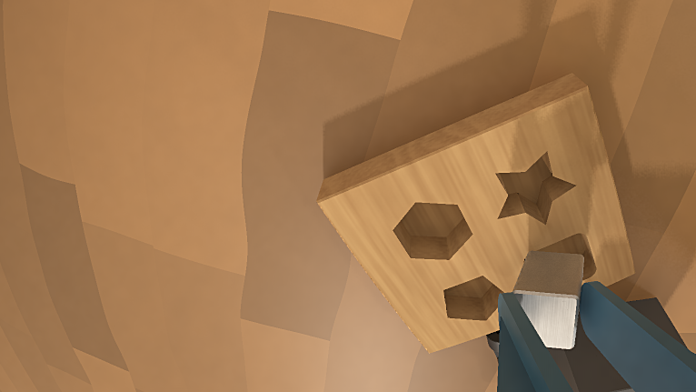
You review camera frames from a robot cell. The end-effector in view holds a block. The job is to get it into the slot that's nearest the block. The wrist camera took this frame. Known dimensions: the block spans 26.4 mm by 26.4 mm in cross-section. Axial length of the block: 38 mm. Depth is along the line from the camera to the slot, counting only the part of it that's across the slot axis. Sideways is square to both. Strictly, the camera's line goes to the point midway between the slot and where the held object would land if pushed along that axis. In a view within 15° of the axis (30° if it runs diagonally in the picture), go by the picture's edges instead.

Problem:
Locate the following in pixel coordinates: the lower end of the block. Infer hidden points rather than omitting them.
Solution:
(554, 276)
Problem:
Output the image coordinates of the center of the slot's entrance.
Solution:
(561, 266)
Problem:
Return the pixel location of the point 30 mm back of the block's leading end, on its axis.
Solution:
(546, 311)
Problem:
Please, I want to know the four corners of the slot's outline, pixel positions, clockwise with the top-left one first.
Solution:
(521, 257), (584, 229), (598, 273), (540, 298)
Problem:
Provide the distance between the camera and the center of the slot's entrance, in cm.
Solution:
22.0 cm
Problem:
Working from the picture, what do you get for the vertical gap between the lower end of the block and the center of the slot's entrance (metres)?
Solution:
0.0091 m
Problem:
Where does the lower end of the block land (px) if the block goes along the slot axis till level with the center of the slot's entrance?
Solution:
(549, 264)
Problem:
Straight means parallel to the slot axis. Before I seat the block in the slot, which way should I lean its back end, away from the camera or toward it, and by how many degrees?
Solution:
Away from the camera, by 22 degrees.
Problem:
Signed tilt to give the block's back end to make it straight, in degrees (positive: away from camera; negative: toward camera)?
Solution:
+22°
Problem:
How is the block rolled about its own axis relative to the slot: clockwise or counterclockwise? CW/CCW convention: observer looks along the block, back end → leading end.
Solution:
Clockwise
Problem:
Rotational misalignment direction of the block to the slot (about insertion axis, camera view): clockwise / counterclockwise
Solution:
clockwise
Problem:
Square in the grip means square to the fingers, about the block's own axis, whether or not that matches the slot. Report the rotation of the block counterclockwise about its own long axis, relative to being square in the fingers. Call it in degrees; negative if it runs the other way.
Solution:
-1
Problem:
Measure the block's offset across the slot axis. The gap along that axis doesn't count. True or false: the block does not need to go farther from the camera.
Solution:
False
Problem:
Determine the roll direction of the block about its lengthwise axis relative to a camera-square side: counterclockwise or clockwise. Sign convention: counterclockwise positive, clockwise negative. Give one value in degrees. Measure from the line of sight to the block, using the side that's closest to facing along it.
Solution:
8
